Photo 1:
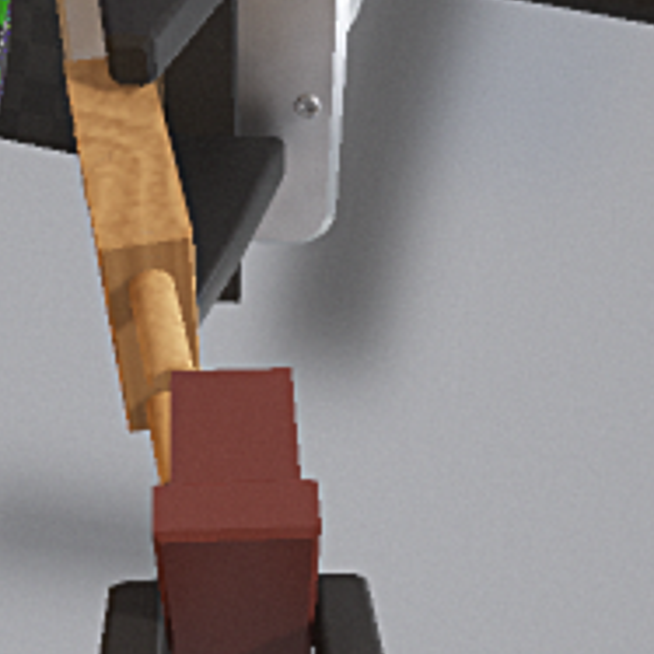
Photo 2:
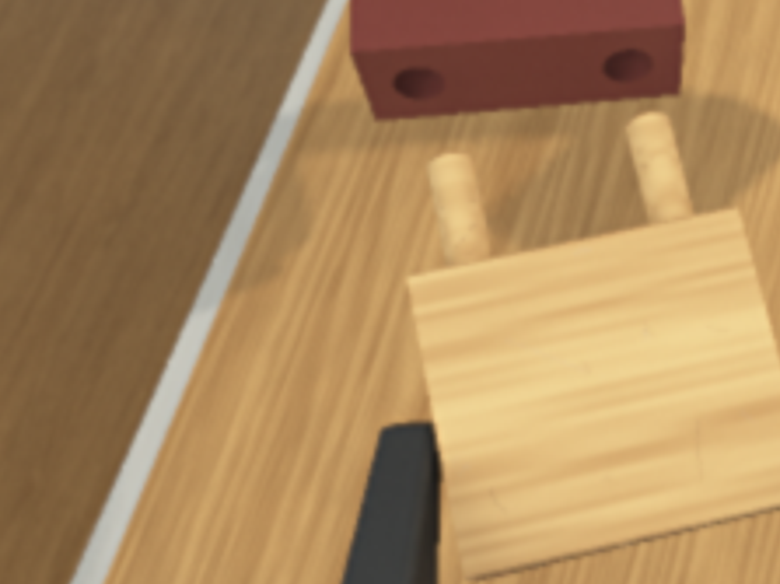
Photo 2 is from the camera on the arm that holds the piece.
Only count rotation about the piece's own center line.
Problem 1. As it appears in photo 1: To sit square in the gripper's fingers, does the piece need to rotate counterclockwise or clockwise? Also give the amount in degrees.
Clockwise, 2°

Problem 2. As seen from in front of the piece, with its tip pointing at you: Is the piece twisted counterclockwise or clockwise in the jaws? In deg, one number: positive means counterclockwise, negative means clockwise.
2

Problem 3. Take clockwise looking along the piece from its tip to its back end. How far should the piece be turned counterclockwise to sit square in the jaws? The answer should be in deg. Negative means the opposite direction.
-2
